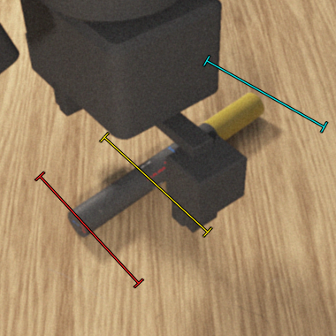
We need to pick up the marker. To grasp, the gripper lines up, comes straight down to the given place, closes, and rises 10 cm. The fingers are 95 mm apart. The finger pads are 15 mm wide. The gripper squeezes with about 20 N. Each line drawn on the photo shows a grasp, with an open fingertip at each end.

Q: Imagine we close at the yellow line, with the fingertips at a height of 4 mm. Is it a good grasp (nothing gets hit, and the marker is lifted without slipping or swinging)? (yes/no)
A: yes
